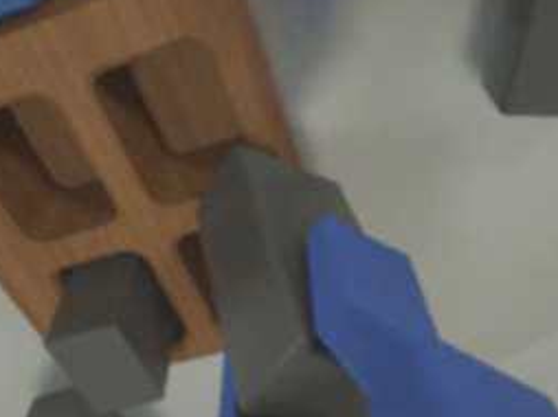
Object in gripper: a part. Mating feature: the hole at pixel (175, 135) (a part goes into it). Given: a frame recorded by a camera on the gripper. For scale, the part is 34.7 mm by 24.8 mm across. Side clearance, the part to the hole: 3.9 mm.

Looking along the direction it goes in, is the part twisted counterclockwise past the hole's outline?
Yes.
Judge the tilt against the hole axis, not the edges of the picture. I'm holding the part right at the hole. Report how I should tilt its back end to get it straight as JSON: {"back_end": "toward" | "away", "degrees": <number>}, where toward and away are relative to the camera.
{"back_end": "toward", "degrees": 4}
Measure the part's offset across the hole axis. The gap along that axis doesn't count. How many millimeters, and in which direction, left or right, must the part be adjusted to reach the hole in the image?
27.3 mm, left
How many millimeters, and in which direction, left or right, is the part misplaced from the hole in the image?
27.3 mm, right
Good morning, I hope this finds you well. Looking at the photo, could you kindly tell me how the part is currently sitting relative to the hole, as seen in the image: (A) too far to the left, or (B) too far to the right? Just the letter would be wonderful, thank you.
B
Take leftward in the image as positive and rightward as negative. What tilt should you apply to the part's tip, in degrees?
-15°
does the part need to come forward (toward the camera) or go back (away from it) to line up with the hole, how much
forward, 10.6 mm
